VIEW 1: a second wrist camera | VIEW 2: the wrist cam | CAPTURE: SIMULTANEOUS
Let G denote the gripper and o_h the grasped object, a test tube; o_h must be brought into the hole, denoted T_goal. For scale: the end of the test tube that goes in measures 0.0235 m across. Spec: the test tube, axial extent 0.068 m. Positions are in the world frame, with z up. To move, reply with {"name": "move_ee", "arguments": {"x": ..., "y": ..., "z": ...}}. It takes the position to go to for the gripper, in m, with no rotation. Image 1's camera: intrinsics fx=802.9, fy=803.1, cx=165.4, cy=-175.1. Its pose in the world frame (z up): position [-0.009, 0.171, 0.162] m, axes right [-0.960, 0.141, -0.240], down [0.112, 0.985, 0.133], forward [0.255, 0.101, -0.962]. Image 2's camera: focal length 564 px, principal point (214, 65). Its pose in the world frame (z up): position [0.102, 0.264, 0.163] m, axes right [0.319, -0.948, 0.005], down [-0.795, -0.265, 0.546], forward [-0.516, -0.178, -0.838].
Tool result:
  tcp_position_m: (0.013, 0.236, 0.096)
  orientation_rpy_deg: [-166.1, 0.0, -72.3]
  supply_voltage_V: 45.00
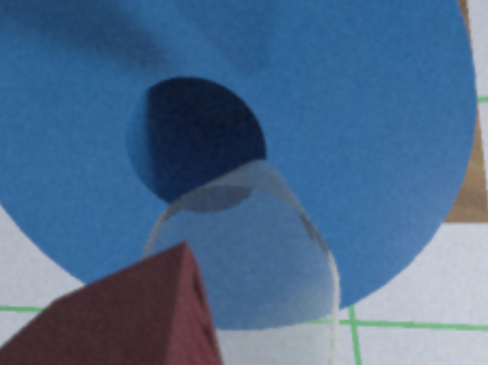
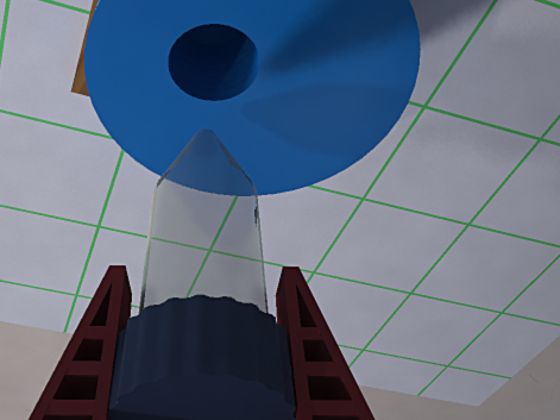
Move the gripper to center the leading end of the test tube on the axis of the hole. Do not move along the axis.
{"name": "move_ee", "arguments": {"x": 0.026, "y": 0.238, "z": 0.096}}

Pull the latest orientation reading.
[-166.1, 0.0, -72.3]
